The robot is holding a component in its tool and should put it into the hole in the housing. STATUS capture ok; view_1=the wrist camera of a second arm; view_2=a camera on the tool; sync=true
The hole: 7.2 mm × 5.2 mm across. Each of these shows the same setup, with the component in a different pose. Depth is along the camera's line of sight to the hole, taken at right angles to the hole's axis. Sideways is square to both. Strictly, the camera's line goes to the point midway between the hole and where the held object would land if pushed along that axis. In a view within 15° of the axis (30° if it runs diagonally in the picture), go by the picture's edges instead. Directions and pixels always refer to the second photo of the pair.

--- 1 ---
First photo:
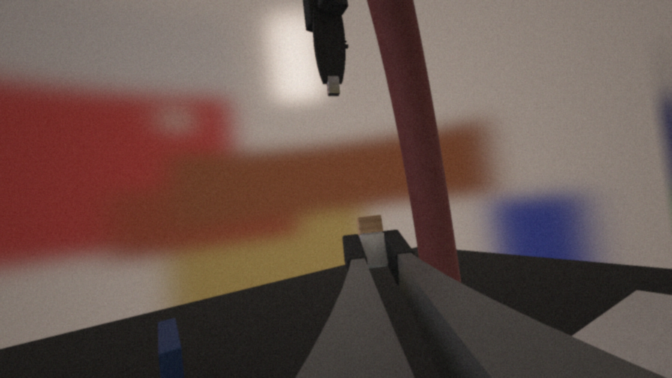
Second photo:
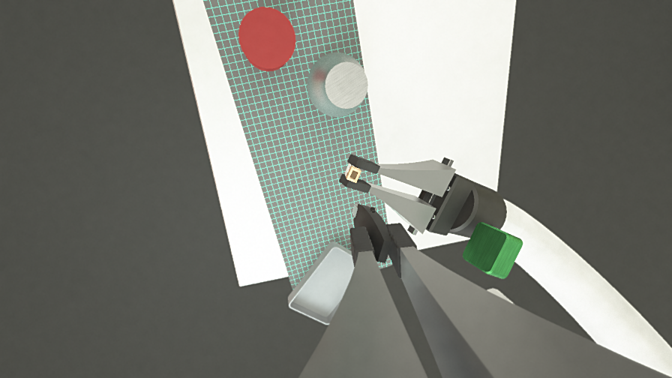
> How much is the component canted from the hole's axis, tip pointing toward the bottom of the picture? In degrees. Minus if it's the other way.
-0.8
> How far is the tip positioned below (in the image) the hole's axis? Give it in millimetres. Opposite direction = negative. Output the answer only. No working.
+7.8
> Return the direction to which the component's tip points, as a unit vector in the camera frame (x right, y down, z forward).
[-0.14, -0.25, 0.96]
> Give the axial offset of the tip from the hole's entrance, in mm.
69.3

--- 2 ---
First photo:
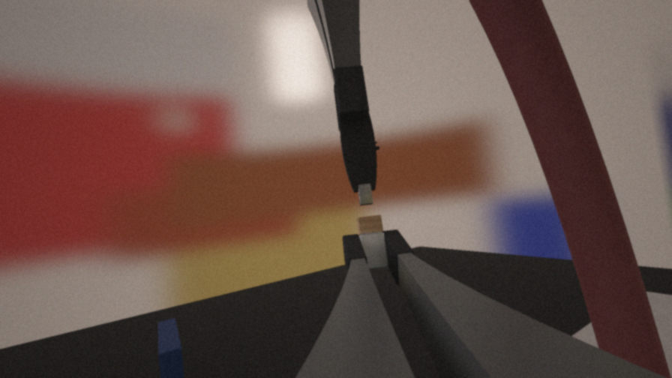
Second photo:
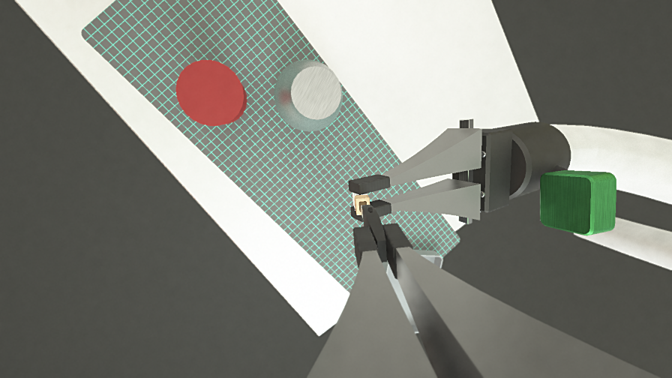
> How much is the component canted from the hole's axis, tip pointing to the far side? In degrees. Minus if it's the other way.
0.0
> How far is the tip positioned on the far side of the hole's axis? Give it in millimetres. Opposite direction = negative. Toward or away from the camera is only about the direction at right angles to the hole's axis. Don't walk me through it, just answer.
0.0
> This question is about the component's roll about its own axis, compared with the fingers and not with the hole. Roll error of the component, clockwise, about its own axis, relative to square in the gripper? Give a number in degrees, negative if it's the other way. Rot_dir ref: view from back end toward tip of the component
0.0
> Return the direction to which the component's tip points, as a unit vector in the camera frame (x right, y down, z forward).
[-0.04, -0.24, 0.97]
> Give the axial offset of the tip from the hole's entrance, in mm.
6.4

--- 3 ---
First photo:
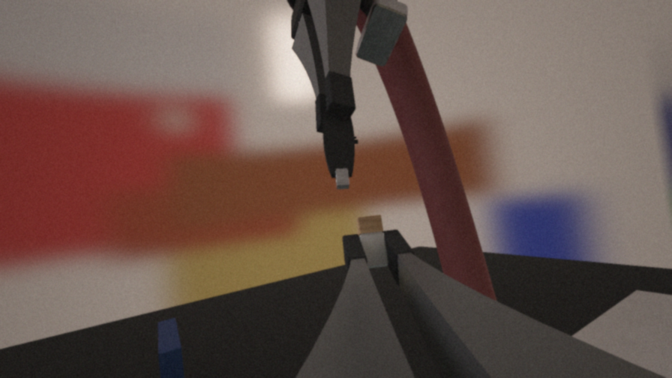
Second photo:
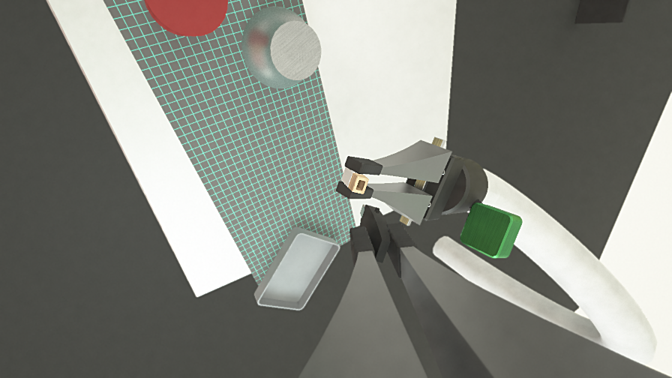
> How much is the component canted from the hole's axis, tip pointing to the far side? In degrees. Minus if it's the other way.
+16.5
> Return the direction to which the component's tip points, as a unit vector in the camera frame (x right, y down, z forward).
[-0.04, -0.24, 0.97]
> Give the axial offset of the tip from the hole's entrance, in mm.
16.6
